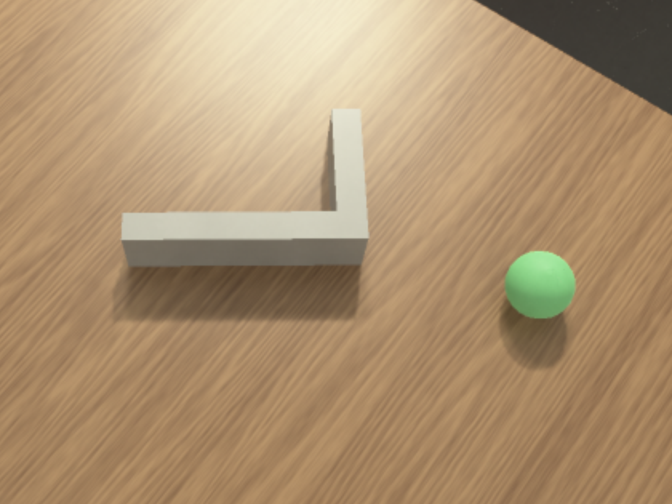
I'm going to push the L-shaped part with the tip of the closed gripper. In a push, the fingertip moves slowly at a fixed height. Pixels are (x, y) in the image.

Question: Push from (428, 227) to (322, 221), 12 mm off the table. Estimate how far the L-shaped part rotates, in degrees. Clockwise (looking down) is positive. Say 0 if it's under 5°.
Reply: 0
